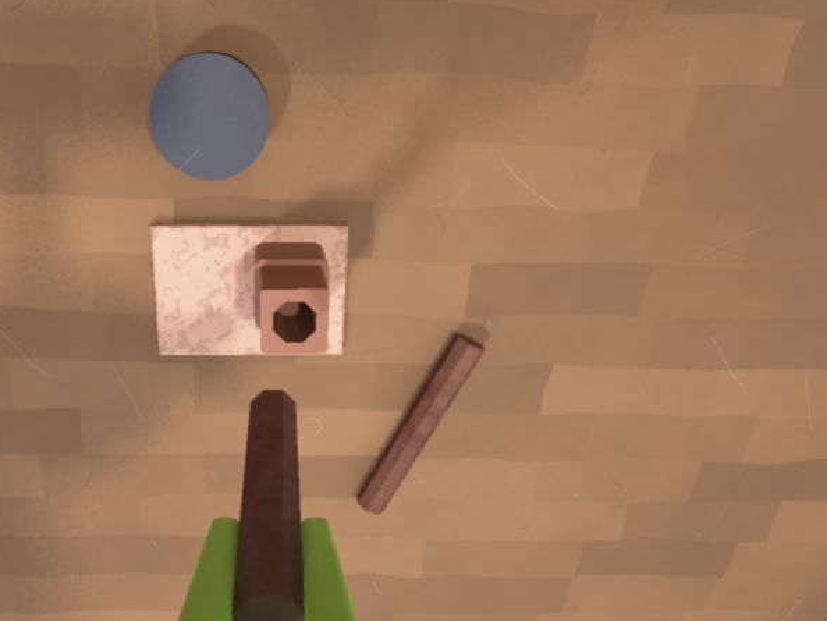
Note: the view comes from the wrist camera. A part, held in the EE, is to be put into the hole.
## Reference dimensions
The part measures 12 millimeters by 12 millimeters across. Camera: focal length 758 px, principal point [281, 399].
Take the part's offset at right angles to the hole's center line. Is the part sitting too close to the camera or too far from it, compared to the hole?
Too far
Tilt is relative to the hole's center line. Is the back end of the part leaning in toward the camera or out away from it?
toward
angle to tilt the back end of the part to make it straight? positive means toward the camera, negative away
-3°
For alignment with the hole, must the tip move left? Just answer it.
no
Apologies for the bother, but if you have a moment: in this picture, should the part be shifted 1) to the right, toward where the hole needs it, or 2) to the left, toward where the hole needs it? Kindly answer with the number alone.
1
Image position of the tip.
[273, 410]
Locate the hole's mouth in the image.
[294, 322]
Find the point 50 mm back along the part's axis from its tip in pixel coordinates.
[270, 513]
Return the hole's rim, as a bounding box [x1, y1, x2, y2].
[272, 301, 316, 342]
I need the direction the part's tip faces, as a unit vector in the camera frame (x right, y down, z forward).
[0.00, -0.41, 0.91]
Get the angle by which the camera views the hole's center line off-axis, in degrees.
21 degrees
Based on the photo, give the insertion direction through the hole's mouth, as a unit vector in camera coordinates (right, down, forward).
[-0.03, -0.45, 0.89]
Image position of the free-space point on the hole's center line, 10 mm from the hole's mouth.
[296, 333]
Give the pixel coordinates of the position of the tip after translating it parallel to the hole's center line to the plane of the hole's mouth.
[270, 345]
